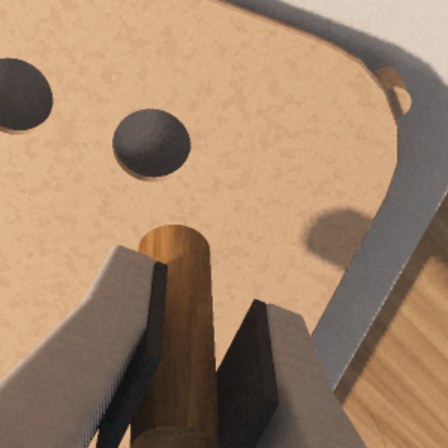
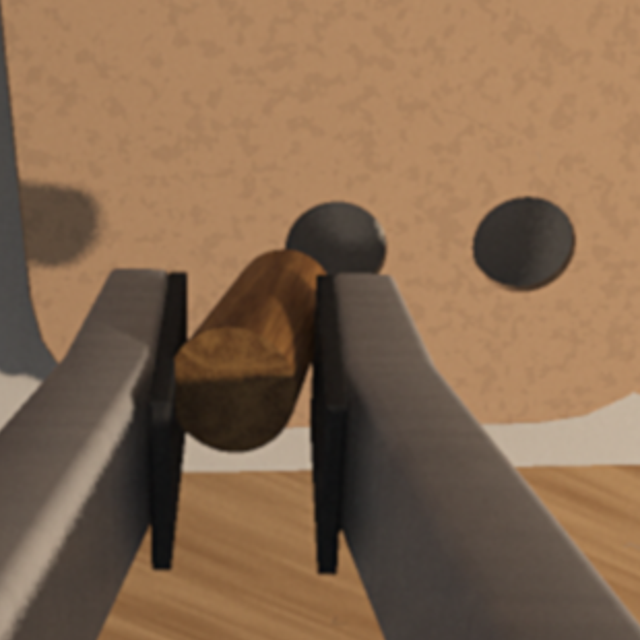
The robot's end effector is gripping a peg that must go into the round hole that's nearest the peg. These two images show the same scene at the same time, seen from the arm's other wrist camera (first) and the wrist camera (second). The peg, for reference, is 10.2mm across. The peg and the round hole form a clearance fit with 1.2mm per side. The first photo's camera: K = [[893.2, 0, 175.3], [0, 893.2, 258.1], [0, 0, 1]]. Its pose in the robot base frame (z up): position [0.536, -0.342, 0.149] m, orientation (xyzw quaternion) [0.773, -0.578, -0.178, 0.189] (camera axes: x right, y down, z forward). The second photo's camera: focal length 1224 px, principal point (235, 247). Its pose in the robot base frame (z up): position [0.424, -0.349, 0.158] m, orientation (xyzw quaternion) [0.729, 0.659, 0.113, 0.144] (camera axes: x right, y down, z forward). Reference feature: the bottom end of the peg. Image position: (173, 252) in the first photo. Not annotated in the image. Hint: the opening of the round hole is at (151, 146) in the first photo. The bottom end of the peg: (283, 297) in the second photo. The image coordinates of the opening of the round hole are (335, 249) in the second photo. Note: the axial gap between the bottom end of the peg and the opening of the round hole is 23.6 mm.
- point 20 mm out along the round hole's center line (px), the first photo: (140, 201)
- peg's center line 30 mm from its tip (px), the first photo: (174, 426)
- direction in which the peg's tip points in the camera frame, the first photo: [0.00, -0.68, 0.74]
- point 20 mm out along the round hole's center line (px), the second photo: (345, 316)
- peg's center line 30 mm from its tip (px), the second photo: (238, 377)
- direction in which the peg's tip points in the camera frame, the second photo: [0.16, -0.18, 0.97]
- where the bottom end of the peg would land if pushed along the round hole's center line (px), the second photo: (281, 220)
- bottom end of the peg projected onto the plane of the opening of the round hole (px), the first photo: (182, 180)
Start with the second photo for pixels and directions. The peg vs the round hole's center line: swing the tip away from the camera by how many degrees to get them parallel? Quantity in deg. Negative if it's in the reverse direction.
-11
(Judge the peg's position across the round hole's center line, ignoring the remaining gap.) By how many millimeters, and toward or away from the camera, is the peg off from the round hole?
4.4 mm toward the camera.
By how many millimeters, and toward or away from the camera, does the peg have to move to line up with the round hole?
4.4 mm away from the camera.
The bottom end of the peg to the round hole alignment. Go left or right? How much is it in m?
right, 0.0063 m
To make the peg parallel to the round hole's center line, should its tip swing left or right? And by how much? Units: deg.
left, 7 degrees
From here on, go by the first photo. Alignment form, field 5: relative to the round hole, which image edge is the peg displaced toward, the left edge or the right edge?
Right edge
